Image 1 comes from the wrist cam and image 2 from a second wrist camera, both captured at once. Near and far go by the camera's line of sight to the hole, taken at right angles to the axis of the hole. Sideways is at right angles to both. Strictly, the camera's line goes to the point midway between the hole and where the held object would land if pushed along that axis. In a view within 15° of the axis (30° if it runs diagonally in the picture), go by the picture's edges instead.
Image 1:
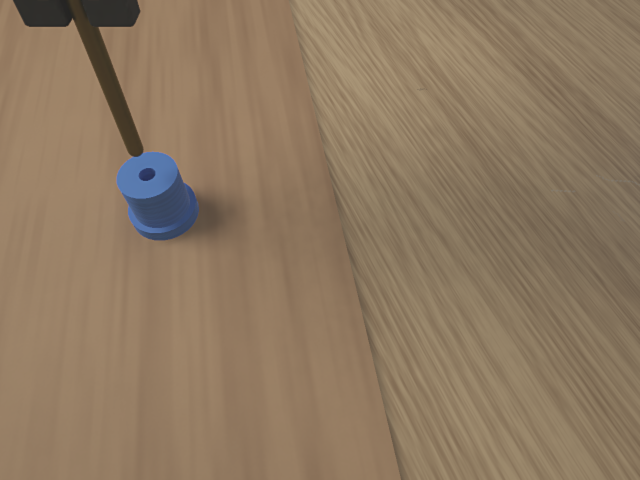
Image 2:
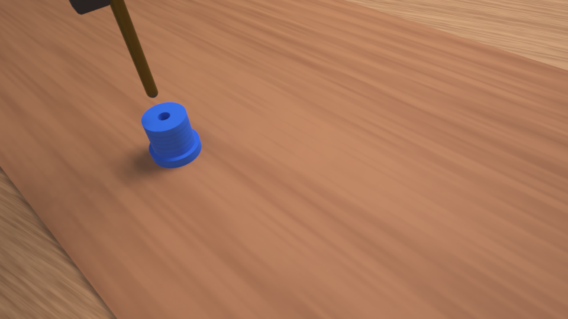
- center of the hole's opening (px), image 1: (147, 174)
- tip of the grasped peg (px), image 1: (137, 154)
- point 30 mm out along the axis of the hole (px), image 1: (111, 100)
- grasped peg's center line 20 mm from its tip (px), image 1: (115, 98)
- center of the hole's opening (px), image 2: (163, 116)
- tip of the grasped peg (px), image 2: (153, 96)
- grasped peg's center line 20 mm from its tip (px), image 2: (137, 55)
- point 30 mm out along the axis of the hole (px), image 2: (139, 53)
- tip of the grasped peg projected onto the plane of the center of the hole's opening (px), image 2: (161, 115)
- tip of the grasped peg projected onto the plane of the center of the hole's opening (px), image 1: (148, 177)
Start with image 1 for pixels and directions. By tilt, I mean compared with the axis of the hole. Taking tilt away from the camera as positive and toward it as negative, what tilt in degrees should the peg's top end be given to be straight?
-4°
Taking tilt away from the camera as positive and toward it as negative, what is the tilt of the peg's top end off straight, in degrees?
+4°
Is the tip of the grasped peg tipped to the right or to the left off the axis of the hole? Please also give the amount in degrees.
left, 4°
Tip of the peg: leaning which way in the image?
Left
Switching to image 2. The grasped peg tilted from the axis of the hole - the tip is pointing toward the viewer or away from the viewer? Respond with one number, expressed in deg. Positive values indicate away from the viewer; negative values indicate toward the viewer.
5
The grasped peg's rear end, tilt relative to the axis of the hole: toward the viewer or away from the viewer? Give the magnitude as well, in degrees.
toward, 5°
